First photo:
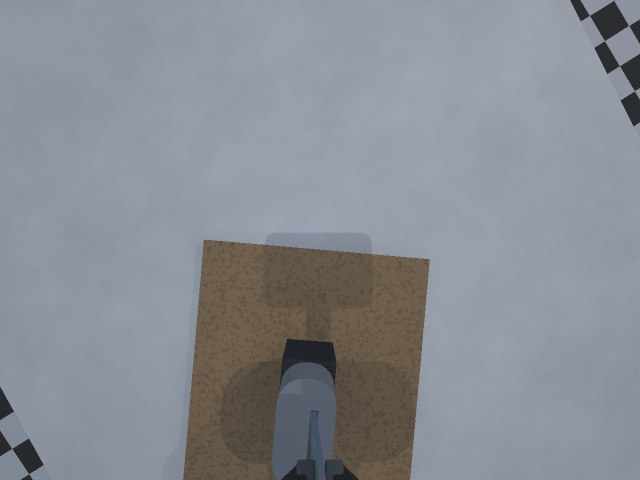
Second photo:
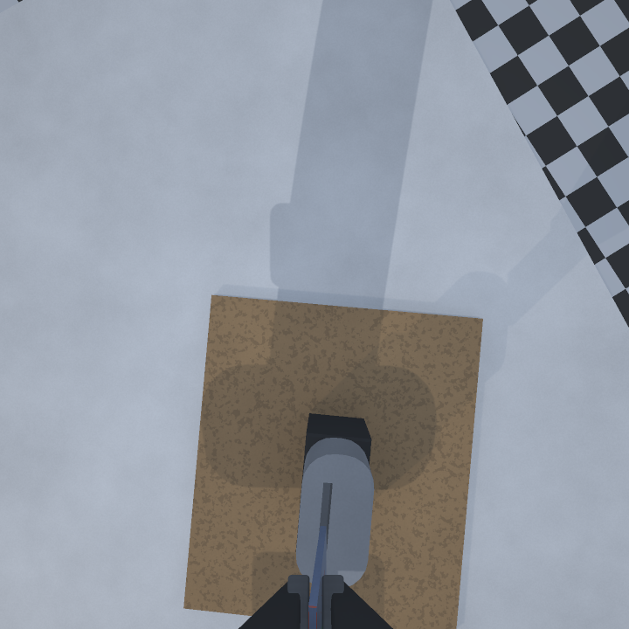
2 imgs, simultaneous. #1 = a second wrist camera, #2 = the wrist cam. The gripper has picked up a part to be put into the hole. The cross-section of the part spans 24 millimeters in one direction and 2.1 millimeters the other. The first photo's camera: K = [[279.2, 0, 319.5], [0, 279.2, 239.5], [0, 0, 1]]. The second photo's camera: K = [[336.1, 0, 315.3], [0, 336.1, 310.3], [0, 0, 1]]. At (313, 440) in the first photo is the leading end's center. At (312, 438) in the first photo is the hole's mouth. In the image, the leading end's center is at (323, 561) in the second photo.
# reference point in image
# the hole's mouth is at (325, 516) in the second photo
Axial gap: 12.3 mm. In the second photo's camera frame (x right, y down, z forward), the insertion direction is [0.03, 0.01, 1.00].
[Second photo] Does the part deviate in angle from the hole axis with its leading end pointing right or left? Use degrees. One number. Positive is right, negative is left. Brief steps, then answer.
Leading end at (323, 561)
20 mm back along its center line: (317, 613)
If it were straight, that would be at (323, 613)
The difference has a component of 5.7 px left
At about 3.57 px/mm, that's 5.7 / 3.57 = 1.6 mm
Its tail end leans asin(1.6 / 20) = 5° that way, so its leading end points right
Answer: 5
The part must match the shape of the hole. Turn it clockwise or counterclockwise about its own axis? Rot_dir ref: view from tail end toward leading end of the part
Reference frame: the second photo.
clockwise
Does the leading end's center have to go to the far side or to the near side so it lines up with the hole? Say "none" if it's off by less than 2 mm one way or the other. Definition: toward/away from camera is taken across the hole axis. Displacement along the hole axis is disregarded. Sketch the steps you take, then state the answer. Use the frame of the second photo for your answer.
The second photo: leading end at (323, 561), hole at (325, 516)
The first photo: leading end at (313, 440), hole at (312, 438)
Let g be the gap along the axis, d the offset away from the second photo's camera, and s the offset to the right in the second photo
s ≈ -0.6 mm
In the second photo it looks 13.0 mm out along the axis: 0.52 g + 0.86 d = 13.0
In the first photo it looks 0.9 mm out along the axis: 0.58 g - 0.81 d = 0.9
Solving: g = 12.3 mm, d = 7.7 mm
Answer: near side
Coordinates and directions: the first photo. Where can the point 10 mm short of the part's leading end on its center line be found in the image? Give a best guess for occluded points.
(315, 460)
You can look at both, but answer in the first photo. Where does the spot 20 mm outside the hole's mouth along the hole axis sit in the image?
(312, 475)
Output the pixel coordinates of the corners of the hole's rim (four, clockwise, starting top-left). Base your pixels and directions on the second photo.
(323, 482), (332, 483), (326, 550), (317, 549)
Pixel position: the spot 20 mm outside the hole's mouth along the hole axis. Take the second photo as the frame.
(325, 554)
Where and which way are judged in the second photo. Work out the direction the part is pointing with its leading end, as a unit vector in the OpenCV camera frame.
[0.11, 0.01, 0.99]
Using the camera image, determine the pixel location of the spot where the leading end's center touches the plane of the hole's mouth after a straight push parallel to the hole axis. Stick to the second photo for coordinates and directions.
(323, 537)
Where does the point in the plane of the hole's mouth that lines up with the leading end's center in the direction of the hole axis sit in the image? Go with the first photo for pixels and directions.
(313, 421)
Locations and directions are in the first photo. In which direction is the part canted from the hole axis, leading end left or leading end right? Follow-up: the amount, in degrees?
5° left
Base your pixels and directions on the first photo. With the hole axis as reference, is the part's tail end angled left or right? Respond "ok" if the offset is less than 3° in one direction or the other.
right
